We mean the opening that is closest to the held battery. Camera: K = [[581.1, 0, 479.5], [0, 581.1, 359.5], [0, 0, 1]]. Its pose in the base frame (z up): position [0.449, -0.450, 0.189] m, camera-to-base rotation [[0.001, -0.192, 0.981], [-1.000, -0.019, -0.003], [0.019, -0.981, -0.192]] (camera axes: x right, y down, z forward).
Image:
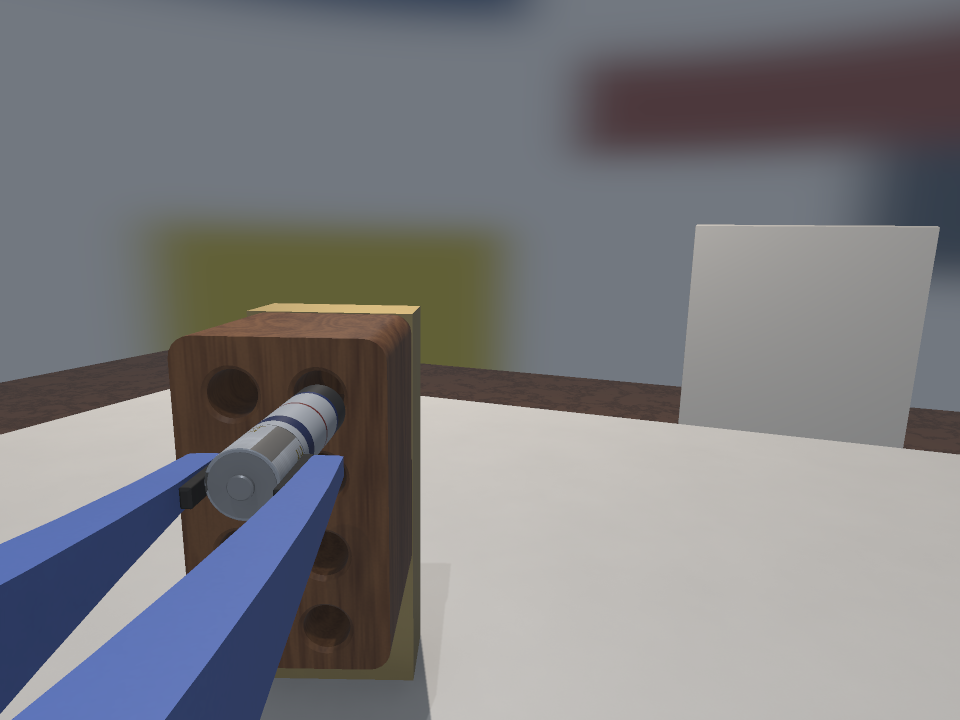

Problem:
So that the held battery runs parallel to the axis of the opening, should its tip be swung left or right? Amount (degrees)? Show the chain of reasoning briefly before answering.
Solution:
Tip at [319, 410]
50 mm back along its center line: [242, 485]
If it were straight, that would be at [244, 485]
The difference has a component of 2.6 px left
At about 5.46 px/mm, that's 2.6 / 5.46 = 0.5 mm
Its rear end leans asin(0.5 / 50) = 1° that way, so its tip points right
So: left, 1°
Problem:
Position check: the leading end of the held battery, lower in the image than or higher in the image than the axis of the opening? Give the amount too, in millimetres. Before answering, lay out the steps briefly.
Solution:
Tip at [319, 410], opening at [317, 396]
Gap along the axis ≈ 15.1 mm
Pushed straight in, it lands at [333, 395]
Its miss has a component of 0.6 px toward the top of the picture
Scale that way ≈ 3.31 px/mm
Offset = 0.6 / 3.31 = 0.2 mm
So: higher, 0.2 mm
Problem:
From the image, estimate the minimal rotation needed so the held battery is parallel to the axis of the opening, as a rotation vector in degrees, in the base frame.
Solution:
[0, 0, 1]
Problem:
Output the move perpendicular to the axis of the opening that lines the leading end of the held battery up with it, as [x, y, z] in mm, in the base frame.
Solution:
[0.0, 4.6, -0.3]
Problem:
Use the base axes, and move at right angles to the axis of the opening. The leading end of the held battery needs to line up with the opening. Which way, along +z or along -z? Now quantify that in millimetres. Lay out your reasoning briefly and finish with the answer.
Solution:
Move right ≈ -4.6 mm, along [0.00, -1.00, 0.02]
Move toward the bottom of the picture ≈ 0.2 mm, along [0.00, -0.02, -1.00]
z: -4.6 × 0.02 + 0.2 × -1.0 = -0.3 mm
So: -z, 0.3 mm
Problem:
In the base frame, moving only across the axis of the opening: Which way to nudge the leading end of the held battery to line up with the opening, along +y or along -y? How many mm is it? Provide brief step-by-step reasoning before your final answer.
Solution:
Move right ≈ -4.6 mm, along [0.00, -1.00, 0.02]
Move toward the bottom of the picture ≈ 0.2 mm, along [0.00, -0.02, -1.00]
y: -4.6 × -1.0 + 0.2 × -0.02 = 4.6 mm
So: +y, 4.6 mm
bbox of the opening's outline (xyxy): [291, 371, 343, 421]
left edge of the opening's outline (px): [291, 396]
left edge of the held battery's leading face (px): [292, 410]
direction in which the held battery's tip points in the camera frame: [0.01, -0.19, 0.98]
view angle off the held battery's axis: 23°
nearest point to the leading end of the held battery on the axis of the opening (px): [302, 410]
